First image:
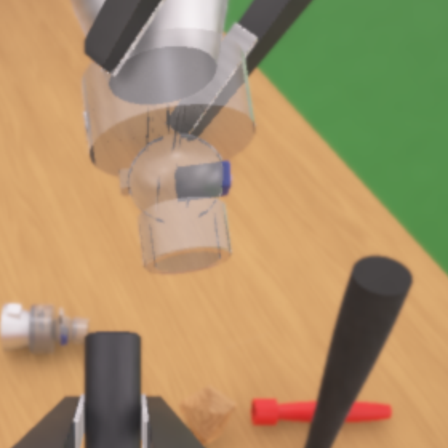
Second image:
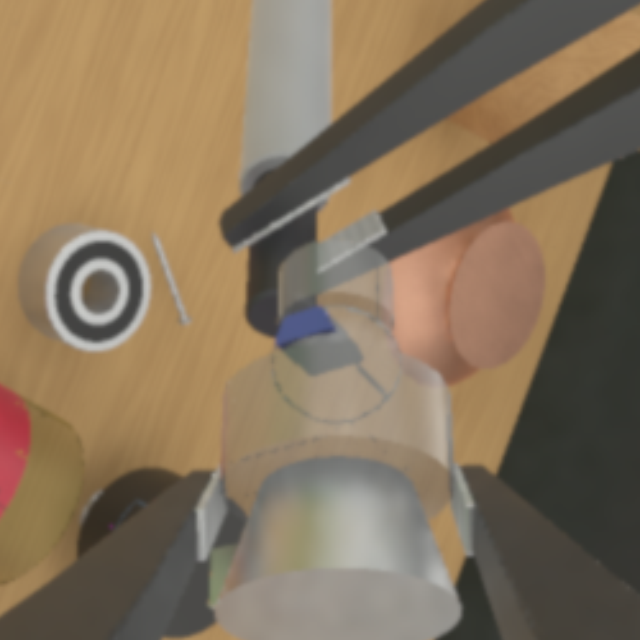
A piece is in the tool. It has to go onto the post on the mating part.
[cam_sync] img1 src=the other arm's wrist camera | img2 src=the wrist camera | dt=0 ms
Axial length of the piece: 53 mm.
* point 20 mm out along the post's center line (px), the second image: (277, 412)
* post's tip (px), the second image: (280, 317)
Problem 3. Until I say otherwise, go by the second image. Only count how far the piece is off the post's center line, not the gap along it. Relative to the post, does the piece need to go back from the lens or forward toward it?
Back from the lens, 22 mm.
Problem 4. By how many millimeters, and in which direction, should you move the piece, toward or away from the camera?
22 mm away from the camera
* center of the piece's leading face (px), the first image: (187, 262)
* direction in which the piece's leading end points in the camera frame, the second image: [-0.01, -0.88, 0.47]
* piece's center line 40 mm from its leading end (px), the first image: (159, 54)
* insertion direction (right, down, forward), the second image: [-0.01, -0.81, 0.59]
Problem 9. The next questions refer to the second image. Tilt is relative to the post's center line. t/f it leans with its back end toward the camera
false
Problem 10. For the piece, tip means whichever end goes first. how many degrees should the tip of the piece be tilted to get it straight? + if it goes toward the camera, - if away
-8°
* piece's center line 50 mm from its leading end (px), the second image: (338, 595)
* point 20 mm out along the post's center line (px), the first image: (112, 238)
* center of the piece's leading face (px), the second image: (335, 273)
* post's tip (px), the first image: (112, 333)
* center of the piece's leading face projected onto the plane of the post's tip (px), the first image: (187, 322)
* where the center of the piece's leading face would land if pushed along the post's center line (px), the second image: (335, 221)
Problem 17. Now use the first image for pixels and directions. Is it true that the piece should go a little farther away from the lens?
Yes
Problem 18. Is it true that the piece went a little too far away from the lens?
No
